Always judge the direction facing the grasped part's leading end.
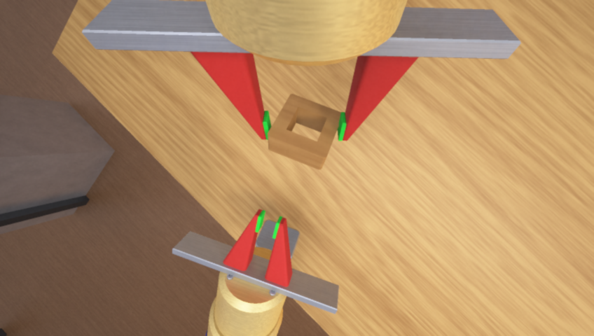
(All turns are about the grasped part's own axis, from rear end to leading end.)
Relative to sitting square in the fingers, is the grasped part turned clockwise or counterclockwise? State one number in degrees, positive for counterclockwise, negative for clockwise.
20
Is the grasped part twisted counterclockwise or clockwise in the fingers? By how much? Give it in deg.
20° counterclockwise
